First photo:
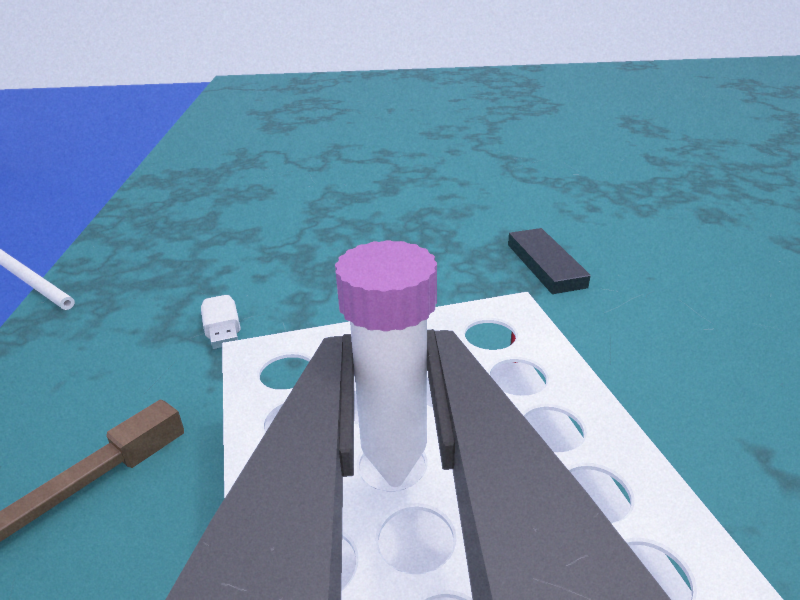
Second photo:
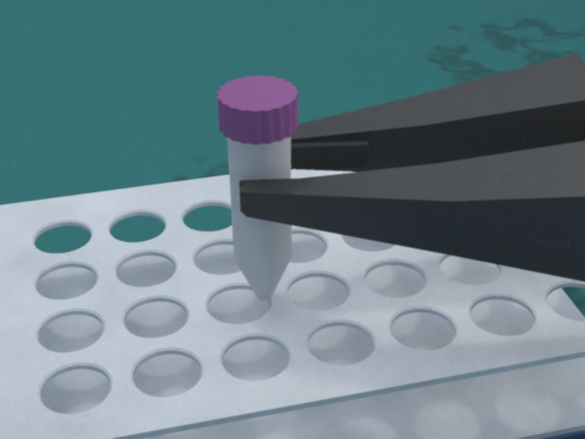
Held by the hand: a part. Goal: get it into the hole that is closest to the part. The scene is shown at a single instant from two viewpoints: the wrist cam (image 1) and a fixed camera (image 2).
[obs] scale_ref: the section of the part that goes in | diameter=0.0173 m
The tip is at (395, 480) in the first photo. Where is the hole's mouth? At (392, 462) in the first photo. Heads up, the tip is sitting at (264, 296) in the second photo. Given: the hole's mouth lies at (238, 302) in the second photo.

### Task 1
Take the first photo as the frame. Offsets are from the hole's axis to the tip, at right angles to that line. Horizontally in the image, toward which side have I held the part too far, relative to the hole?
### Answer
The right.
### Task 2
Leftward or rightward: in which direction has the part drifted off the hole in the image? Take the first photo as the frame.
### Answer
Rightward
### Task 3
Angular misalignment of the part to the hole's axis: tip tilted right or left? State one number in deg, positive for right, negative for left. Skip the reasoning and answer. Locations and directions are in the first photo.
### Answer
0
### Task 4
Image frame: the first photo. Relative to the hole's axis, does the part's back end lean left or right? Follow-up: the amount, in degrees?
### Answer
0°
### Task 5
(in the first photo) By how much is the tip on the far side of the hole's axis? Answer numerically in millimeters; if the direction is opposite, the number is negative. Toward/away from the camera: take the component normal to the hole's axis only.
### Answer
-8.0
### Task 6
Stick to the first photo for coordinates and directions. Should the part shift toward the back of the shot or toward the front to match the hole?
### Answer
Toward the back
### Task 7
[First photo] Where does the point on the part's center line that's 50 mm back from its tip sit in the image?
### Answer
(389, 334)
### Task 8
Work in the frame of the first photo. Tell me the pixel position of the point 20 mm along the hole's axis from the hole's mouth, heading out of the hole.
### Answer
(389, 411)
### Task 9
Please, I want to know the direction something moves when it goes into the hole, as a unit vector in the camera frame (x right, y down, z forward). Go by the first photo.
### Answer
[0.02, 0.84, 0.55]
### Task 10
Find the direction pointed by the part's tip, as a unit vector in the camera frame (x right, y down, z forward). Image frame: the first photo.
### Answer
[0.02, 0.84, 0.55]
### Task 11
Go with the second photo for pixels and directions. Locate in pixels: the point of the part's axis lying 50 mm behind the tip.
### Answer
(259, 153)
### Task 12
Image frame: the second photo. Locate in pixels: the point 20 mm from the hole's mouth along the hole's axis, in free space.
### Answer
(235, 249)
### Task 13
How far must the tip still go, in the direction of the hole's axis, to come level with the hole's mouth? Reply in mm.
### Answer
1.6 mm
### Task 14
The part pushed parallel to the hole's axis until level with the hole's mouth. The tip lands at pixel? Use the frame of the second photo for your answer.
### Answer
(264, 300)
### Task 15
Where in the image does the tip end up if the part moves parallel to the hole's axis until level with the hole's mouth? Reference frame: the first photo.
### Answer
(395, 484)
